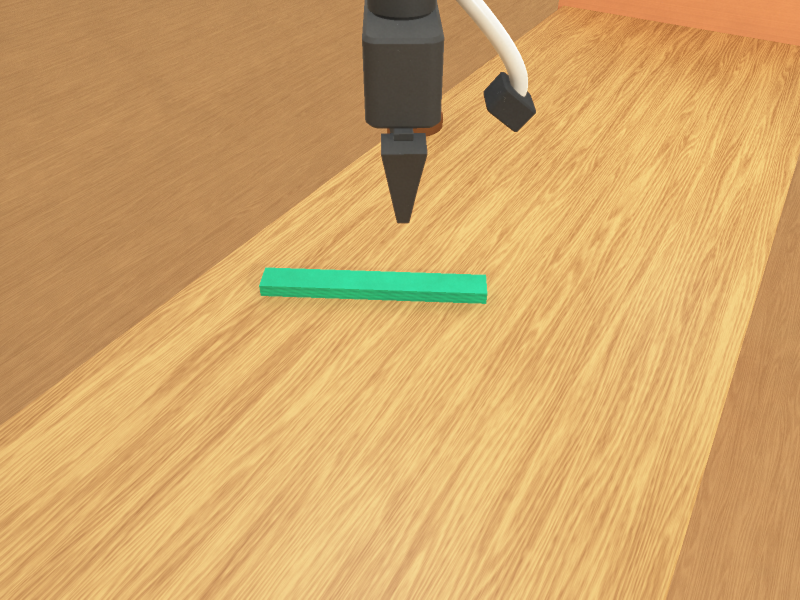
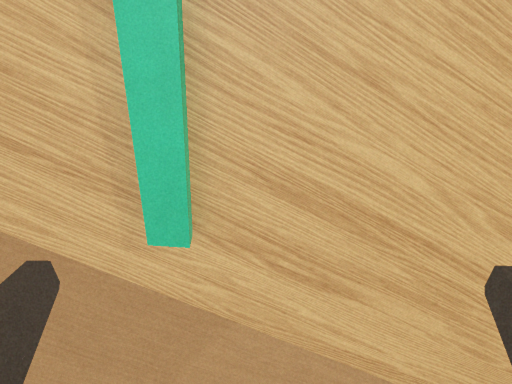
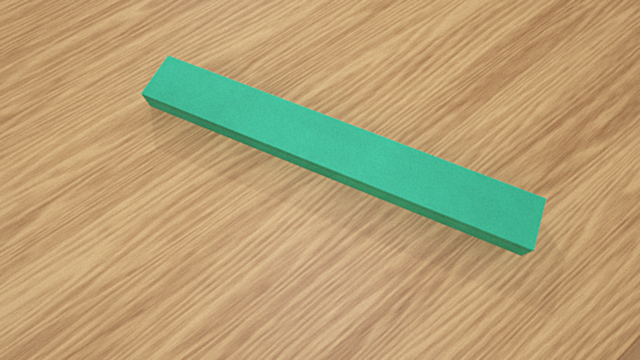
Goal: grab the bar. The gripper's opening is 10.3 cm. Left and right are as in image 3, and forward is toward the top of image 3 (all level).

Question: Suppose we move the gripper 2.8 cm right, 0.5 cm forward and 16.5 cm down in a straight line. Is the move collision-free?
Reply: Yes
